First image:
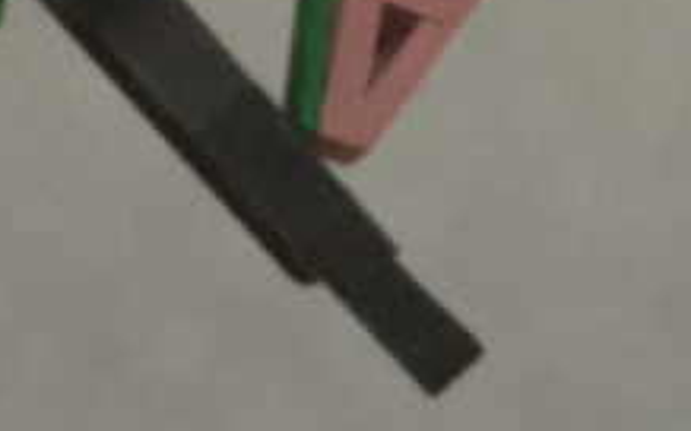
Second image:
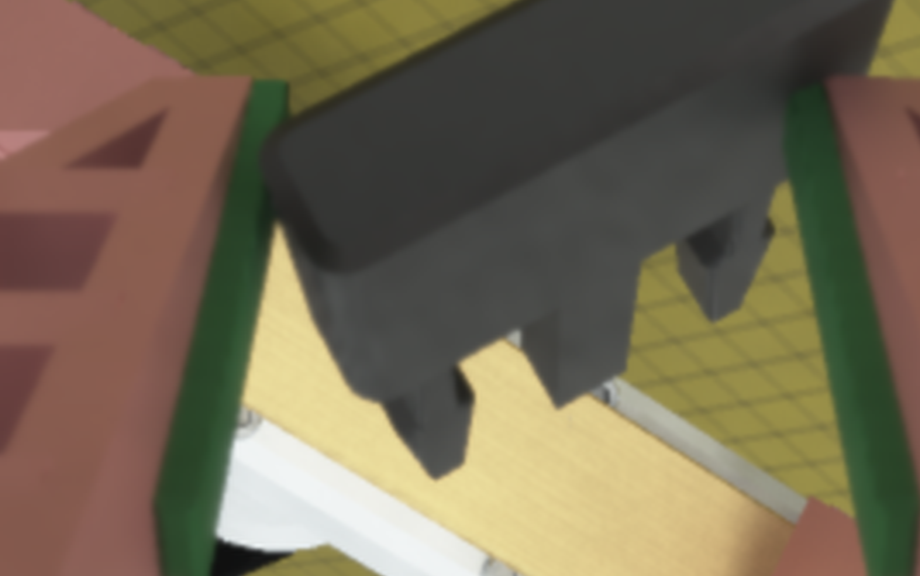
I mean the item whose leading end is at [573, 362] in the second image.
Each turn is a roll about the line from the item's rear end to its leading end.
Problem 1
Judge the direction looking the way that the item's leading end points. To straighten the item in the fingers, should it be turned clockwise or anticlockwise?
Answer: Clockwise

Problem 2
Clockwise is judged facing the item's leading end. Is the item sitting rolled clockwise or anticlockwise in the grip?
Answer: Clockwise

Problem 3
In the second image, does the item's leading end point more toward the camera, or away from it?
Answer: Away

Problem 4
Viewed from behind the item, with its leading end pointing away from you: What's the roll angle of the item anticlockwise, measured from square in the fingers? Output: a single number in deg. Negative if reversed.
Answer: 29.7
